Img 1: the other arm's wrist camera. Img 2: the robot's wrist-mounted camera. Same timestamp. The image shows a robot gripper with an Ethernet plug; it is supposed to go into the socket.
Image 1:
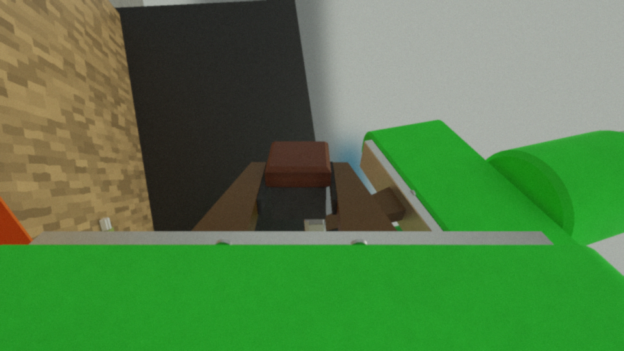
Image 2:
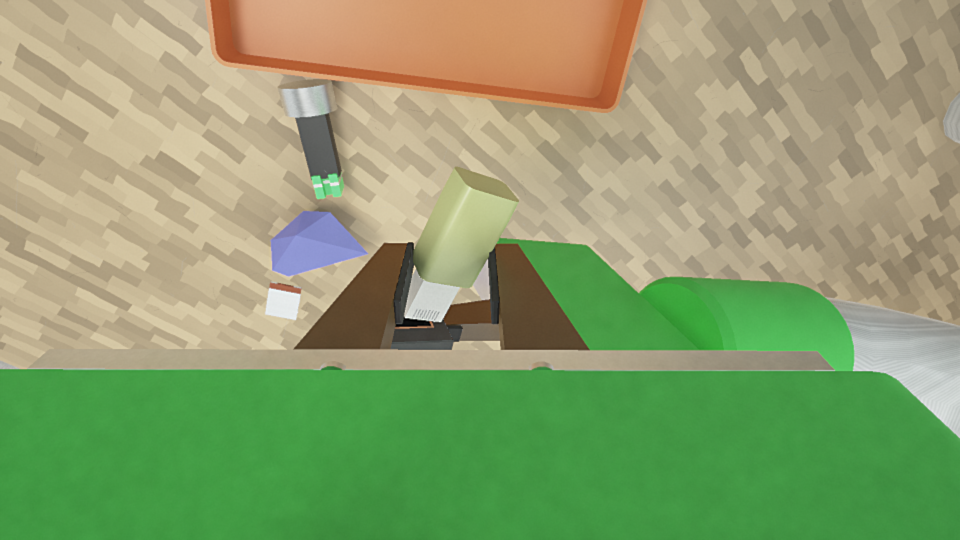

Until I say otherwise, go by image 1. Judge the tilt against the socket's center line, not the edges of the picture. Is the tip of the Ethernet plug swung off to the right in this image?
No.
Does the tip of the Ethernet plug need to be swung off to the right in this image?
Yes.
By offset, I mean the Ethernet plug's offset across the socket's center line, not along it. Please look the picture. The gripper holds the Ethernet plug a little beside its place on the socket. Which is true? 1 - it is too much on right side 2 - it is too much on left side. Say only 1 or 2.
1
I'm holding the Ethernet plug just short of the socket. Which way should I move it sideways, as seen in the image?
Left.
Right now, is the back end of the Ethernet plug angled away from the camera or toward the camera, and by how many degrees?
Toward the camera, 12 degrees
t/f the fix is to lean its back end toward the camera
false
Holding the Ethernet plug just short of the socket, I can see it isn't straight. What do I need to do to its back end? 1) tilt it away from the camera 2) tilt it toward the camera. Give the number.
1
